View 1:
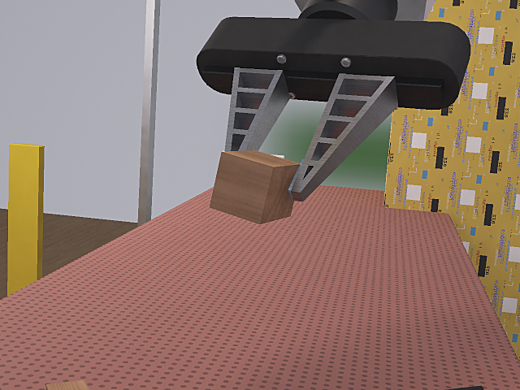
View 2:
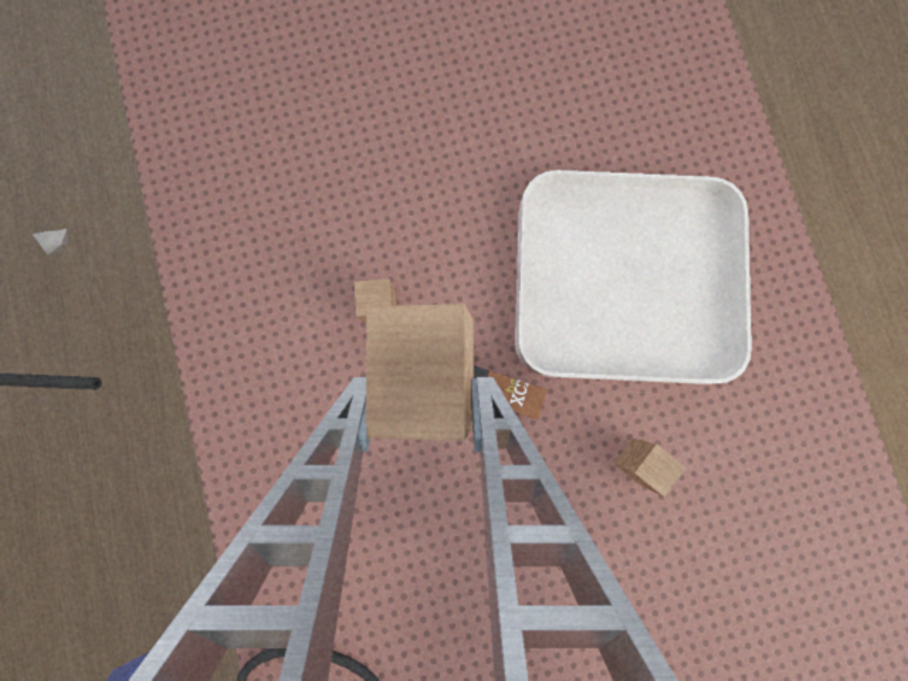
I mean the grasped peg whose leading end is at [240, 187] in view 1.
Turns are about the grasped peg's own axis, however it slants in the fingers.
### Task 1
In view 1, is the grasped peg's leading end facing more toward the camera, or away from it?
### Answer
Toward

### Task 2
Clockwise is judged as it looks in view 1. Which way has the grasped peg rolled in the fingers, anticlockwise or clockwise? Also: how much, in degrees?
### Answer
Clockwise, 9°
